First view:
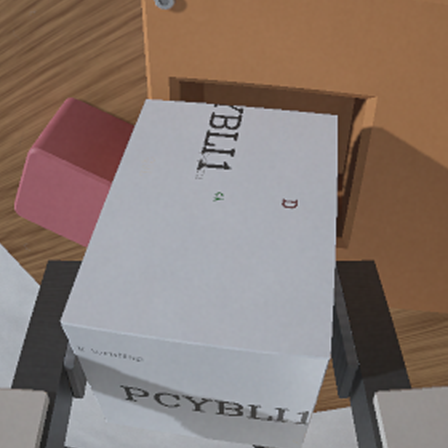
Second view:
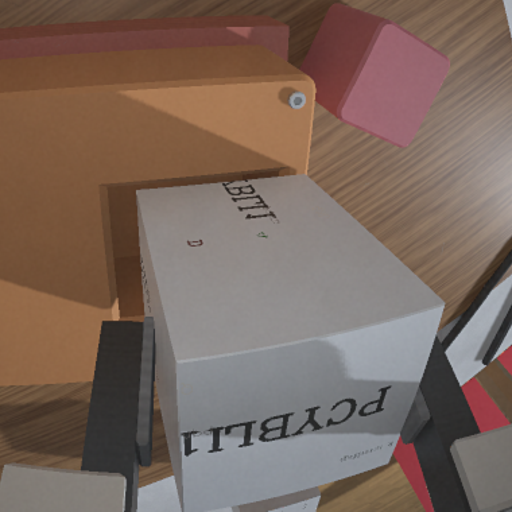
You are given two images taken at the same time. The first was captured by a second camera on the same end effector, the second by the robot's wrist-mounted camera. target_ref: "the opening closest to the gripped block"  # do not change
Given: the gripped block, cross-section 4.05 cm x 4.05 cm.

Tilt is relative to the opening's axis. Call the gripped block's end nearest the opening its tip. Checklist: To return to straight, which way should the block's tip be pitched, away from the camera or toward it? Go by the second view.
The tip should be pitched 6° toward the camera.
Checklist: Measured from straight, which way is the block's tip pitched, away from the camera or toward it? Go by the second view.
The tip is pitched 6° away from the camera.
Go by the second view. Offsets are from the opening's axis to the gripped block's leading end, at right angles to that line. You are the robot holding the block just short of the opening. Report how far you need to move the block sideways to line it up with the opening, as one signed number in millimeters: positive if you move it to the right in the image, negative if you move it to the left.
-5.8 mm
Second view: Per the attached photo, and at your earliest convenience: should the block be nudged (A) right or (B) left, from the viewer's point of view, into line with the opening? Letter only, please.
B
